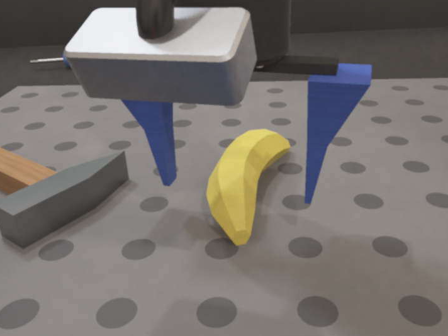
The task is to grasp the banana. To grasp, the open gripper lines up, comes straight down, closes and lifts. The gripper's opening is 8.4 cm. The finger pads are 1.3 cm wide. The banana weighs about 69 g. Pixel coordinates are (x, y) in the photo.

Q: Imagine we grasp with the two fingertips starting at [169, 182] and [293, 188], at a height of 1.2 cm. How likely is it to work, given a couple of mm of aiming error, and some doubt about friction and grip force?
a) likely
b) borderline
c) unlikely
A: a
